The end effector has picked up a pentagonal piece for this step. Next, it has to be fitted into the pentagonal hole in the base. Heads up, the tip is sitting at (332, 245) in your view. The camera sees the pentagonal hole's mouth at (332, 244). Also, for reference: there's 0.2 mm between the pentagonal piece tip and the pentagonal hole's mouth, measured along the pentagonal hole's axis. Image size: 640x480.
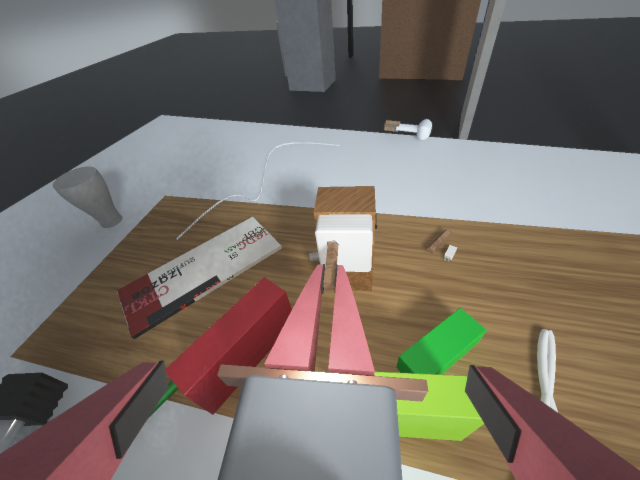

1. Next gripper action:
It's lined up and straight, so push it straight in.
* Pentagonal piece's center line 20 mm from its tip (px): (330, 266)
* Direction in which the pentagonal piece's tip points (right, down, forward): [0.10, -0.72, 0.68]
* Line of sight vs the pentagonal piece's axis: 49°
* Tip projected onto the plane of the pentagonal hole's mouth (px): (332, 245)
